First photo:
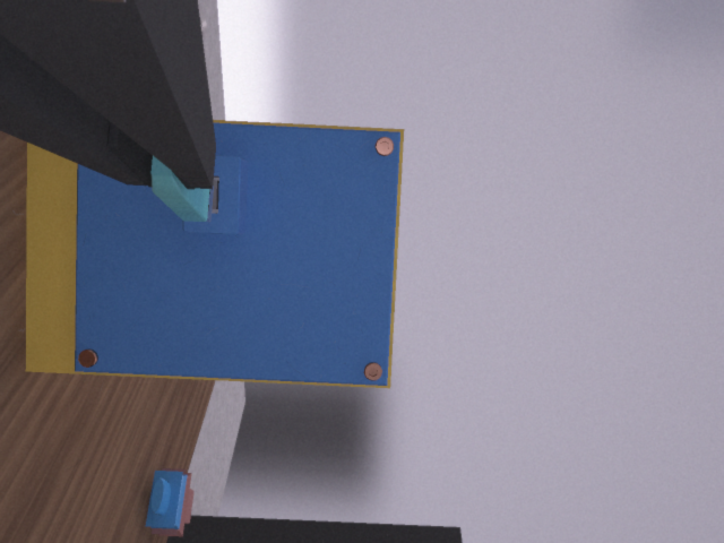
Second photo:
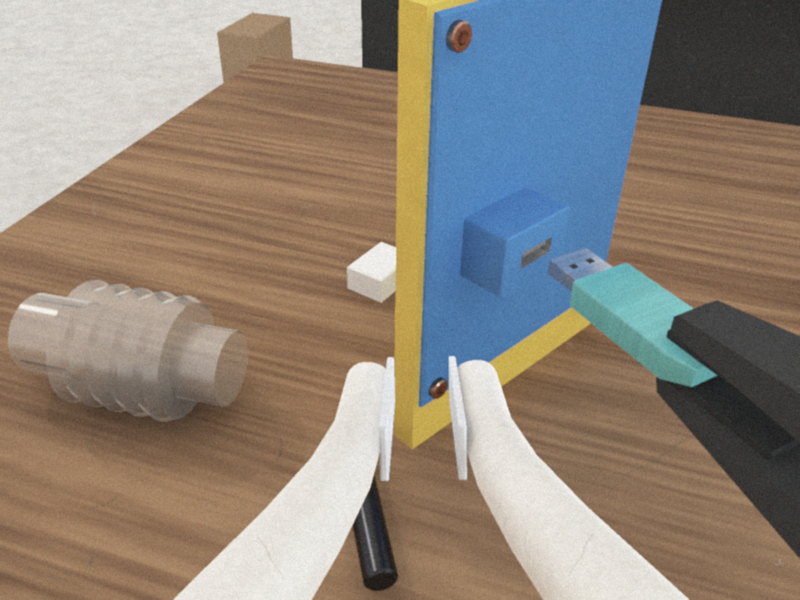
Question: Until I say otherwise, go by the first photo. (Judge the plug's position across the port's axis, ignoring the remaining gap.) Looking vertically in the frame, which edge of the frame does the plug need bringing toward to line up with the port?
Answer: The top edge
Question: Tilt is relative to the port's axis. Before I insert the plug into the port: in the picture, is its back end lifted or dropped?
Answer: Lifted
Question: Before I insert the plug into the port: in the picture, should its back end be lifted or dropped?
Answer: Dropped
